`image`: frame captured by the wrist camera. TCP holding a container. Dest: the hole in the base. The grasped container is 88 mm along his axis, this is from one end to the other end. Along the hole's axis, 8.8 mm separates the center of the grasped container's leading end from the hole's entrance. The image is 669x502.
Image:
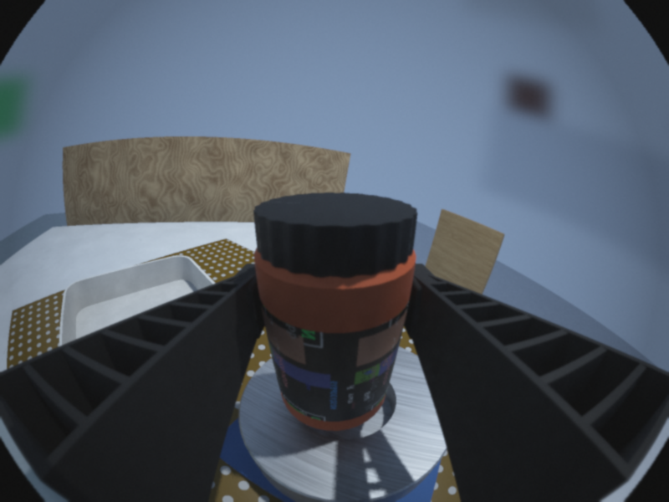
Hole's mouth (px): (345, 396)
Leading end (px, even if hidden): (333, 387)
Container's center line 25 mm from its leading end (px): (333, 354)
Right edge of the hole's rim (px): (395, 395)
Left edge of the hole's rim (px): (295, 394)
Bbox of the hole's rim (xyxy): [294, 363, 396, 439]
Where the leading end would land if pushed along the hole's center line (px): (333, 397)

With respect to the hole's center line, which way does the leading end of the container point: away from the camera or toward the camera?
Away

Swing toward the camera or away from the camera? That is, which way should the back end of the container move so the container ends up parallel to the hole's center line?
Away

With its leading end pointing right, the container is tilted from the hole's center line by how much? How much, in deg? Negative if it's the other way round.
-1
